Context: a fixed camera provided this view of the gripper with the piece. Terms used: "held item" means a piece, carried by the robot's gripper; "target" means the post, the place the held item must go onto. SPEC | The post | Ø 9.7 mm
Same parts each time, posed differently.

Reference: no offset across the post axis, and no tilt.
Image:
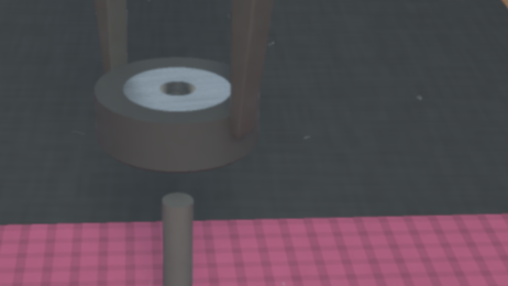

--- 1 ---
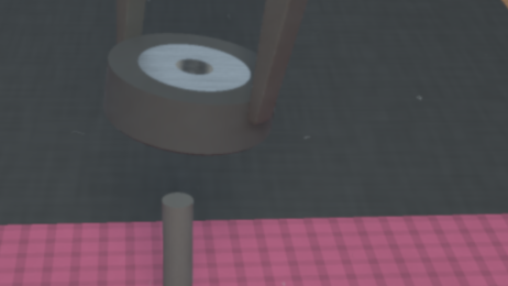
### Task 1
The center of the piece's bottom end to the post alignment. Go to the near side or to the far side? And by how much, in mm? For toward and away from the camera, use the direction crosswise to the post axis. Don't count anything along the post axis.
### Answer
9.2 mm to the far side

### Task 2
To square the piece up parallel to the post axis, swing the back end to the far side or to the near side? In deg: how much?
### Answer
0.8 degrees to the far side

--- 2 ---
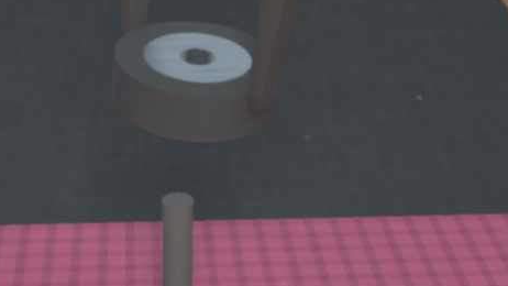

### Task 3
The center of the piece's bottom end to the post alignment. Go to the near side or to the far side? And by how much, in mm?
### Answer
5.1 mm to the near side

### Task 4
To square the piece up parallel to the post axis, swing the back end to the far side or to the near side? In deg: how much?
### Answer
4.5 degrees to the far side

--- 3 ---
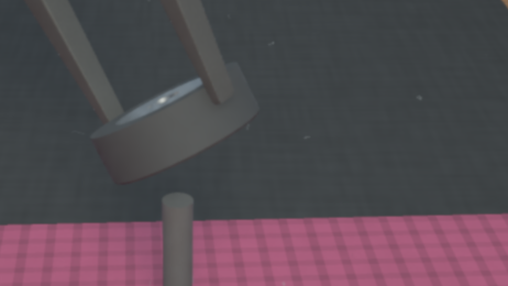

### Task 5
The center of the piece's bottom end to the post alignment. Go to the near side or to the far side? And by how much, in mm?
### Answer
4.2 mm to the far side

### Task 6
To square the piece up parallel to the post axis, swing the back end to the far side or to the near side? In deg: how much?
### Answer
17.1 degrees to the near side

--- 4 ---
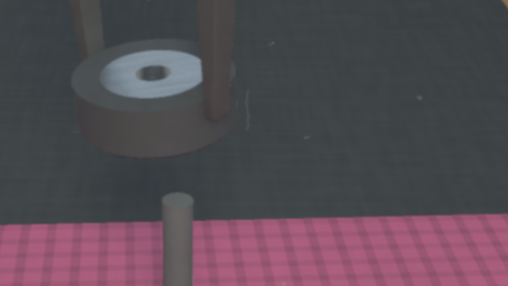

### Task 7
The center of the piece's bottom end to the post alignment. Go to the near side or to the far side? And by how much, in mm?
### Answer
6.5 mm to the near side

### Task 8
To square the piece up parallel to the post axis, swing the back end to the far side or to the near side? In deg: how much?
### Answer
3.1 degrees to the far side

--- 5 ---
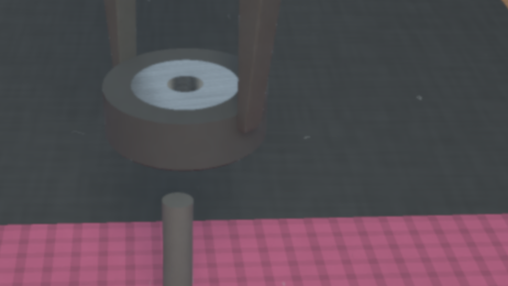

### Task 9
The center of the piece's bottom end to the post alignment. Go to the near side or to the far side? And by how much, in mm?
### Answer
2.3 mm to the near side

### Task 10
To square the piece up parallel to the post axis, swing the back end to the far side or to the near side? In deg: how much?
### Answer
3.8 degrees to the far side

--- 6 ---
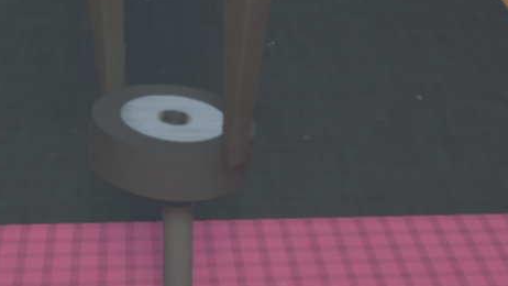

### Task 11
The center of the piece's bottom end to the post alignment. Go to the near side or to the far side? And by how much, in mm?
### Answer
2.9 mm to the far side

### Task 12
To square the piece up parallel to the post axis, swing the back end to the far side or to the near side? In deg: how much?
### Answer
0.5 degrees to the near side

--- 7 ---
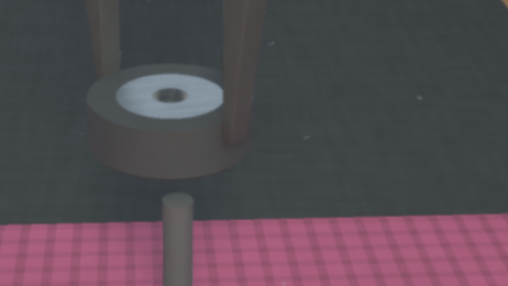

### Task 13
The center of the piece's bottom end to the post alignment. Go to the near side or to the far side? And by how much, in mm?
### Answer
1.8 mm to the far side

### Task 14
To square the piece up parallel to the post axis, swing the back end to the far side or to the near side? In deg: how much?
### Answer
0.0 degrees
